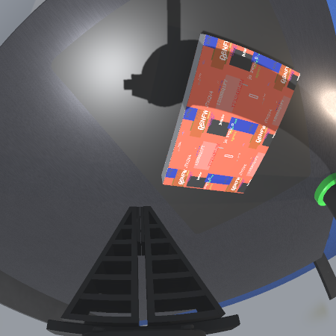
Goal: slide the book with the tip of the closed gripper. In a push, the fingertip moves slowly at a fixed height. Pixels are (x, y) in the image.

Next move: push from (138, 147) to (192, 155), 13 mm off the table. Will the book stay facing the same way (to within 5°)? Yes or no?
No
